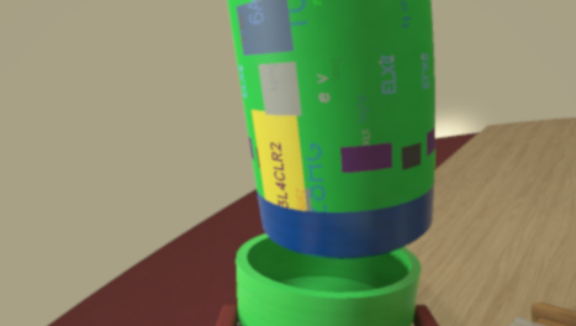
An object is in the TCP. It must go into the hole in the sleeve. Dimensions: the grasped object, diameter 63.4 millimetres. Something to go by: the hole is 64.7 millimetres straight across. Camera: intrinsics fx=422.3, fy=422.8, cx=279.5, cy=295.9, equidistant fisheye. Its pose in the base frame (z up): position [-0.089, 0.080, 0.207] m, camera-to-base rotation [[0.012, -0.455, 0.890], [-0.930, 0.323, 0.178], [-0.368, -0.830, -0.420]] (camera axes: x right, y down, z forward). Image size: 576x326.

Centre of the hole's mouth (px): [329, 255]
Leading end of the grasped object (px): [347, 218]
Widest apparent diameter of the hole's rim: 164 px
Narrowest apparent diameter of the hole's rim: 61 px
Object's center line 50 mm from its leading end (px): [338, 83]
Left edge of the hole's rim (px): [248, 250]
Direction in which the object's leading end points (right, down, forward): [0.12, 0.81, 0.57]
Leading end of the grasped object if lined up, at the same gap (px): [331, 215]
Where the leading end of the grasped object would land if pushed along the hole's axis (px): [344, 258]
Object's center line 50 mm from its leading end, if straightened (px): [354, 83]
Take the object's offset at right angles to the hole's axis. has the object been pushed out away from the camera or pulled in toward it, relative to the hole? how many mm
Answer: pulled in toward the camera, 2 mm
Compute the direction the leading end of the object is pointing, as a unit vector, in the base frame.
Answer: [0.14, 0.25, -0.96]
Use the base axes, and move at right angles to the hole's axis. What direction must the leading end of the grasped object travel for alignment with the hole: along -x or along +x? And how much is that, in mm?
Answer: +x, 3 mm
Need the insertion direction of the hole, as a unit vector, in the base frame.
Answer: [0.00, 0.38, -0.93]
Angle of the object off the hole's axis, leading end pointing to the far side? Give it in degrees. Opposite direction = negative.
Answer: +9.2
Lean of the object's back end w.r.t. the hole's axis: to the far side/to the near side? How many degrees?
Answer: Near side, 9.2 degrees
